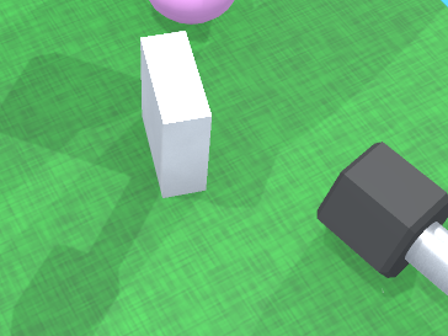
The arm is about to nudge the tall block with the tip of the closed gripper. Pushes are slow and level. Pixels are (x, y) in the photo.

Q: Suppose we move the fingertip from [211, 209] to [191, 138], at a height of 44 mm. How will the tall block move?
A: It slides along with almost no turn.
